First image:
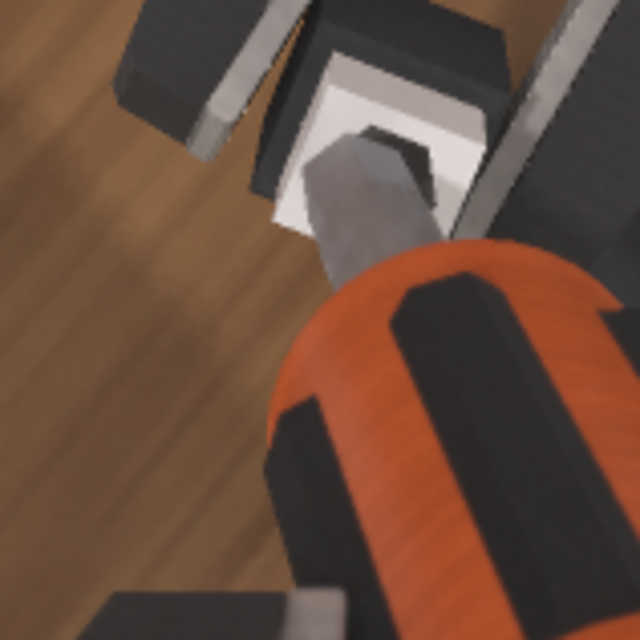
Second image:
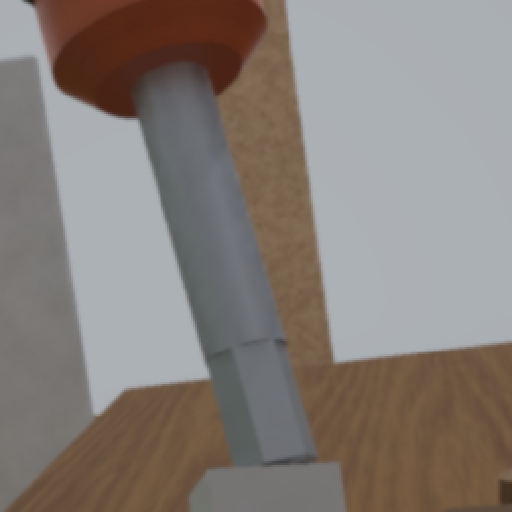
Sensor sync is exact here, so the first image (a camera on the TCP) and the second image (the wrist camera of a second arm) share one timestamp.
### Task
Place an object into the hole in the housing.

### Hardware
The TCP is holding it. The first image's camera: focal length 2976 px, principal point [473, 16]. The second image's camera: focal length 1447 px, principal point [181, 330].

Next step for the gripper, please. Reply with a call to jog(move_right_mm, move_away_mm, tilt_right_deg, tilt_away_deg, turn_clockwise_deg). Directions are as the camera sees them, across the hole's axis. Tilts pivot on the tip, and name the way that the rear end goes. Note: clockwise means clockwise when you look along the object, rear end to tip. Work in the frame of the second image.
jog(-1.4, -0.8, 9, 3, -1)
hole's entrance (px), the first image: [379, 184]
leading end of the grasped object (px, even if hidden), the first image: [352, 183]
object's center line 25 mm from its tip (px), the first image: [420, 331]
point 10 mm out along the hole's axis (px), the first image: [378, 229]
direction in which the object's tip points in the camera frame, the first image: [-0.18, -0.25, 0.95]
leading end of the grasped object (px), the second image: [279, 471]
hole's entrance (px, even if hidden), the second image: [261, 479]
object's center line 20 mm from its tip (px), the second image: [214, 241]
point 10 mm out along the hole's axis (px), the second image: [248, 358]
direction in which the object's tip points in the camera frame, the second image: [0.25, 0.93, -0.28]
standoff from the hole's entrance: 0.6 mm
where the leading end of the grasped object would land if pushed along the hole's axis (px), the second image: [280, 479]
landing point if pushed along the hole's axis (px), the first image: [352, 180]
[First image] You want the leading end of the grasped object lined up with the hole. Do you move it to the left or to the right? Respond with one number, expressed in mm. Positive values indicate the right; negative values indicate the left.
1.6
